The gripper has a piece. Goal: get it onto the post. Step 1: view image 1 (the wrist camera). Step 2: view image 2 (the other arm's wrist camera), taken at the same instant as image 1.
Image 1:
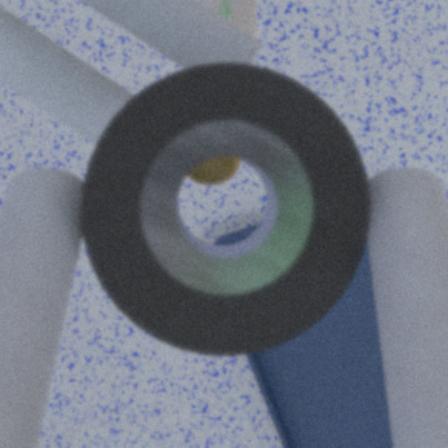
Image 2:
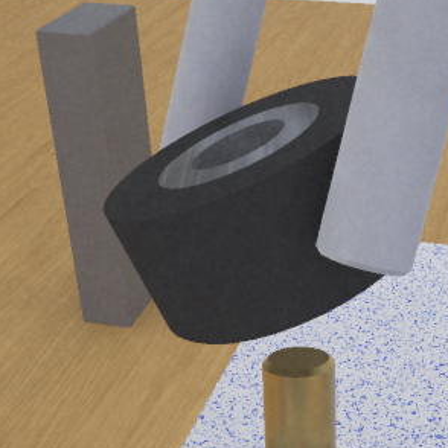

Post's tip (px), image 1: (209,159)
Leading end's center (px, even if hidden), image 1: (222,200)
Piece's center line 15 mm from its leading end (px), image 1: (226,205)
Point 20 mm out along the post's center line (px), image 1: (202,216)
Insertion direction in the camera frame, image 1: [0.00, -0.27, 0.96]
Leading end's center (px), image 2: (296,264)
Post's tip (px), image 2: (298,357)
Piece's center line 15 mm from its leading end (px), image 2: (248,165)
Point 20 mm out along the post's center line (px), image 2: (295,212)
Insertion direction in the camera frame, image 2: [0.01, 0.95, 0.32]
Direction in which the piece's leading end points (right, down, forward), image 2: [0.39, 0.82, 0.42]
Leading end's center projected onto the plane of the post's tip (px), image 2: (298,349)
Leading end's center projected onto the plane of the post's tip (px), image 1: (225,167)
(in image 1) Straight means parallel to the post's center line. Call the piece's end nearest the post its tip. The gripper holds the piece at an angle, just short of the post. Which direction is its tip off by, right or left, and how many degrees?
Left, 2 degrees
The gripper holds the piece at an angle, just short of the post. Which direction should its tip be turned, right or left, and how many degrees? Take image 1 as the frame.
Right, 2 degrees
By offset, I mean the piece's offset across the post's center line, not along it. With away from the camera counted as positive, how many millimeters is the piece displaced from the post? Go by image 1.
1.0 mm
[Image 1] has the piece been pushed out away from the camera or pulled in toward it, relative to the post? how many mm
pushed out away from the camera, 1.0 mm
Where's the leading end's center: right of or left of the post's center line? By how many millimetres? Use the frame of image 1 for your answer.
Right, 2.7 mm
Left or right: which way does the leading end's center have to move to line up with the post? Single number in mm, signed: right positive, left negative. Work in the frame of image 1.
-2.7
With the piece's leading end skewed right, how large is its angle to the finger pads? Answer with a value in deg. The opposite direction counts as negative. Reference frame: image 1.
-4
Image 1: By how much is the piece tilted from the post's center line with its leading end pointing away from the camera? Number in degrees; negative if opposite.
+24
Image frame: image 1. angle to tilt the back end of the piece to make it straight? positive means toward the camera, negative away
-24°
